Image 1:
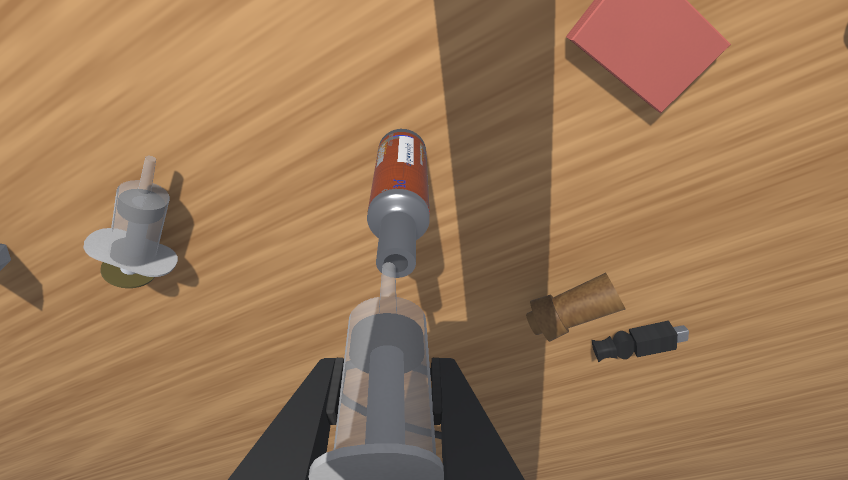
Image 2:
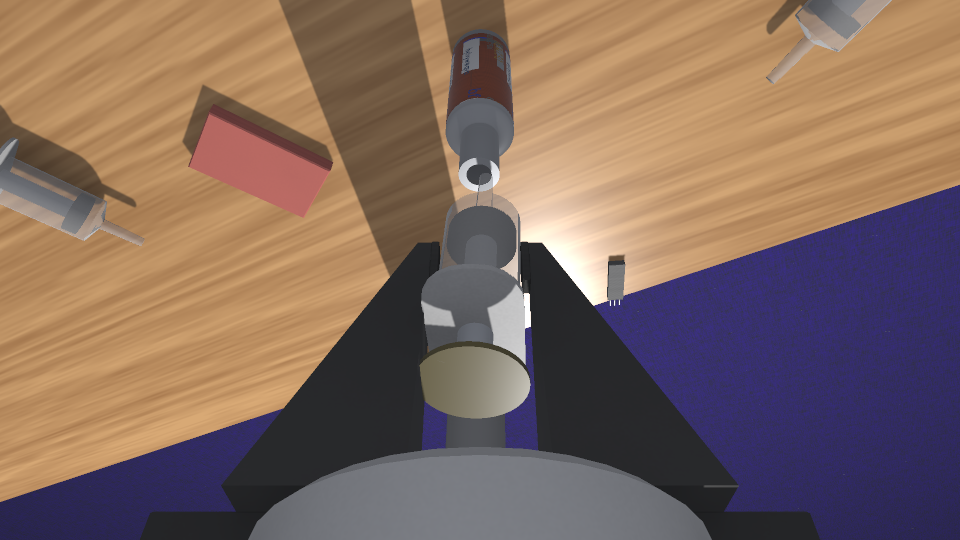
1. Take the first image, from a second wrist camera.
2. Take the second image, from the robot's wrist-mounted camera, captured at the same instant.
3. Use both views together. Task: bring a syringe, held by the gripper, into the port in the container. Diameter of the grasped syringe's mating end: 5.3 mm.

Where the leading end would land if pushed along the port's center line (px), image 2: (486, 175)
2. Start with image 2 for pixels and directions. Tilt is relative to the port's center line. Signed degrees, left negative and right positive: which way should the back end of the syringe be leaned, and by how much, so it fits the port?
+2°
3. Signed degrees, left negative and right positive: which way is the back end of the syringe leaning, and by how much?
-2°
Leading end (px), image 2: (486, 178)
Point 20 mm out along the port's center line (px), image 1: (393, 308)
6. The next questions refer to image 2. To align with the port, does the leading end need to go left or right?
Left
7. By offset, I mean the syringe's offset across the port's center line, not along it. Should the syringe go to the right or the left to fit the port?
It should go to the left.
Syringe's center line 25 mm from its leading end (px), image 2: (482, 227)
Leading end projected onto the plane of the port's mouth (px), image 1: (389, 263)
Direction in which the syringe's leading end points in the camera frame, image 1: [-0.05, -0.63, 0.77]
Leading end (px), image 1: (388, 266)
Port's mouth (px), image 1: (395, 263)
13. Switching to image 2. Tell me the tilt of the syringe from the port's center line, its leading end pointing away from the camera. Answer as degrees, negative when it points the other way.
1
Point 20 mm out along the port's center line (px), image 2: (478, 213)
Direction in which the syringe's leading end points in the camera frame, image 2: [0.05, -0.67, 0.74]
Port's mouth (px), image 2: (479, 174)
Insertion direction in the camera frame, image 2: [0.01, -0.69, 0.72]
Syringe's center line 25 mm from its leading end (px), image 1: (387, 328)
